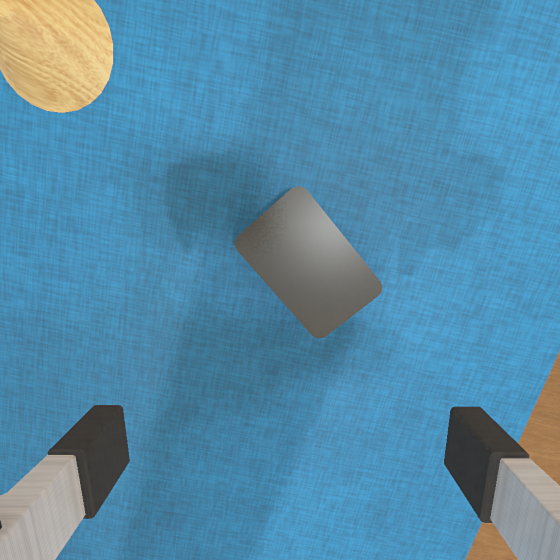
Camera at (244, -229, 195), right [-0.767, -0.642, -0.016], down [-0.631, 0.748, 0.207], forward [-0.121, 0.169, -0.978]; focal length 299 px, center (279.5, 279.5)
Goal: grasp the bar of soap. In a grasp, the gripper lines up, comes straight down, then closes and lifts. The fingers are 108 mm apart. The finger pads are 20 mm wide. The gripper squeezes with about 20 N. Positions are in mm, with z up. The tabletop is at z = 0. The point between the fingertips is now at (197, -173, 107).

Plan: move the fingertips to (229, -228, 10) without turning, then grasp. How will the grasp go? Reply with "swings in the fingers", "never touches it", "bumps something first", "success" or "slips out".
success

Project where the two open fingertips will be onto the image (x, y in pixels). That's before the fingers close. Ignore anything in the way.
(215, 234) and (391, 233)
